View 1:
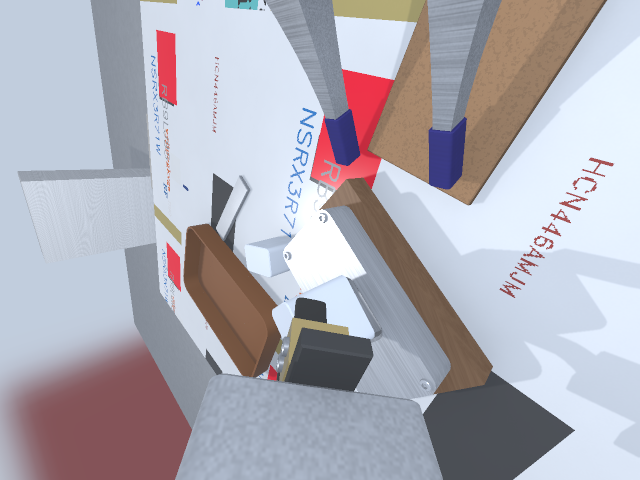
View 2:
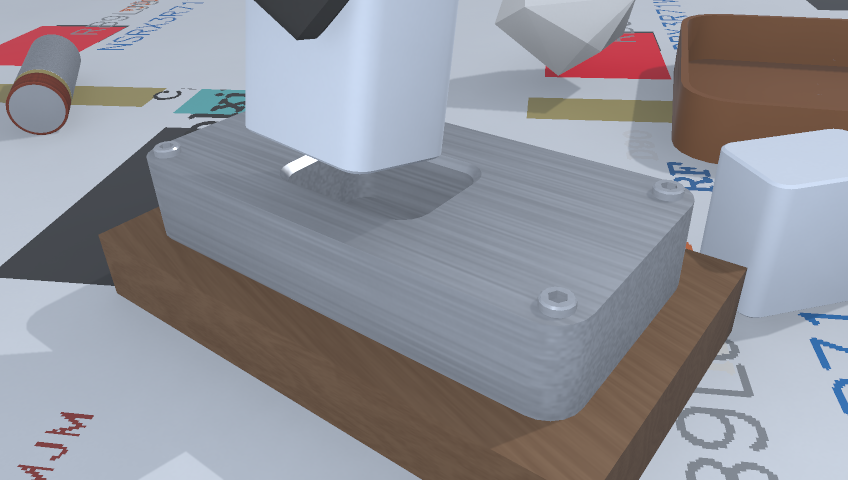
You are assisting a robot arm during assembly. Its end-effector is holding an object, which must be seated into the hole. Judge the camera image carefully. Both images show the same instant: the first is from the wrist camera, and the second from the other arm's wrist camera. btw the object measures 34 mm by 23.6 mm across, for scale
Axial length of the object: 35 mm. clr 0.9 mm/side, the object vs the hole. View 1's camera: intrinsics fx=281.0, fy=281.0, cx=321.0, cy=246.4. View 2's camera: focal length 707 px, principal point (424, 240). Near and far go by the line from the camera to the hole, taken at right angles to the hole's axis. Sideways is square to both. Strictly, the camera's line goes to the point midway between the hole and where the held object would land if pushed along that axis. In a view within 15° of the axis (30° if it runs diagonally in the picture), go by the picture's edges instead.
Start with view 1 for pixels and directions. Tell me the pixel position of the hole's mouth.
(351, 313)
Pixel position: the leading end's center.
(348, 308)
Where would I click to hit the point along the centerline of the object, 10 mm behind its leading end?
(334, 317)
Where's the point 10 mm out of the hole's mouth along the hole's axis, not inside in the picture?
(340, 319)
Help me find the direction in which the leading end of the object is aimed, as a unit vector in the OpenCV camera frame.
[0.78, -0.30, 0.55]
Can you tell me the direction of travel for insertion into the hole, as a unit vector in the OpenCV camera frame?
[0.68, -0.22, 0.70]
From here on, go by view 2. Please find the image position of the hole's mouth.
(379, 172)
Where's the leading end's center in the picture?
(341, 142)
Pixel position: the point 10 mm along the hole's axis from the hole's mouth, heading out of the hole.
(376, 128)
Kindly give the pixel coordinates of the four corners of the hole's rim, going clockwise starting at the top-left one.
(278, 173), (357, 133), (482, 171), (407, 220)
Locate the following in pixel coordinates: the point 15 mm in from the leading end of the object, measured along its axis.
(346, 62)
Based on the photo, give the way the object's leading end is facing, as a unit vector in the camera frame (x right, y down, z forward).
[-0.10, 0.91, 0.40]
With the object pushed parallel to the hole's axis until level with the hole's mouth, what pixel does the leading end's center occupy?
(347, 199)
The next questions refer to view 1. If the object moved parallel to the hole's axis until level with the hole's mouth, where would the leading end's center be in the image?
(362, 300)
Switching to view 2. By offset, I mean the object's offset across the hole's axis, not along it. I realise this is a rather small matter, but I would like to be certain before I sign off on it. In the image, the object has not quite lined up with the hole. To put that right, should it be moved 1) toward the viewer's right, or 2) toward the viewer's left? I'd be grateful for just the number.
1
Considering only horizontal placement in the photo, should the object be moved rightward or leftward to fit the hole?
It should be moved rightward.
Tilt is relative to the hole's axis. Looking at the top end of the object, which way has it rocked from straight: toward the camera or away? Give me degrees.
Away from the camera, 7°
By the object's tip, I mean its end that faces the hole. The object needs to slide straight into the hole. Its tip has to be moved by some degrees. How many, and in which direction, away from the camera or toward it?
7 degrees, away from the camera.
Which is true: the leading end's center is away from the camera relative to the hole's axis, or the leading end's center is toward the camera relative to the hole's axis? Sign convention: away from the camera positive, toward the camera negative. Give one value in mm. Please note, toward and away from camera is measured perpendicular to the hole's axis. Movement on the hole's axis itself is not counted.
-11.2
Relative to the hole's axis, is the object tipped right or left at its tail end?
right
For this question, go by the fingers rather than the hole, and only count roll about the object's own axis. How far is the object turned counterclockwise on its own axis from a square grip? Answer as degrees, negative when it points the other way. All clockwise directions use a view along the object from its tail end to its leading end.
-32
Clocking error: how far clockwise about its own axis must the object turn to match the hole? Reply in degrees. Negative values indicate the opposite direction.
-5
